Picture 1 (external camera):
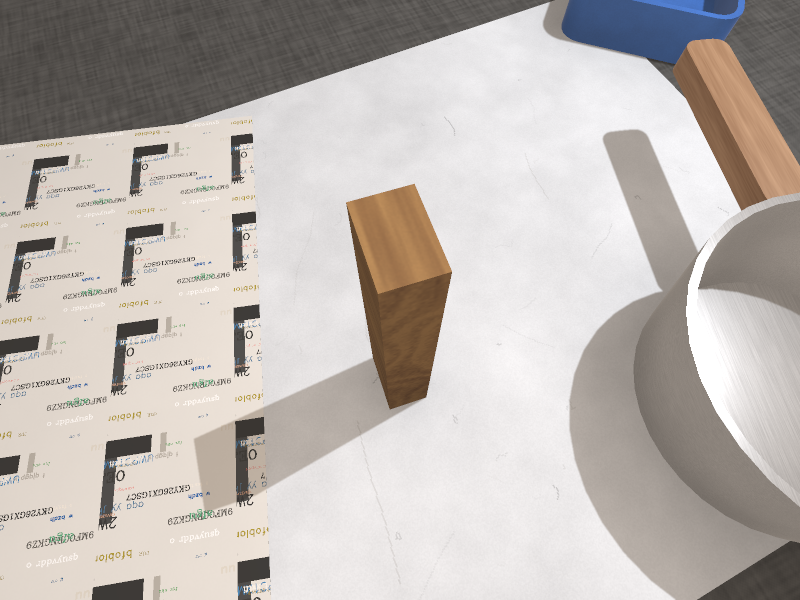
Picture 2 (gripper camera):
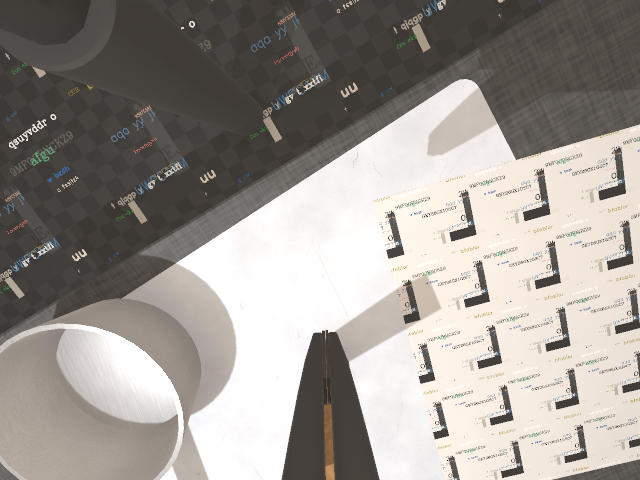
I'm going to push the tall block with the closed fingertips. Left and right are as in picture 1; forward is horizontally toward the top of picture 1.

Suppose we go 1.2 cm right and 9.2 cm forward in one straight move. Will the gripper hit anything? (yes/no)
no
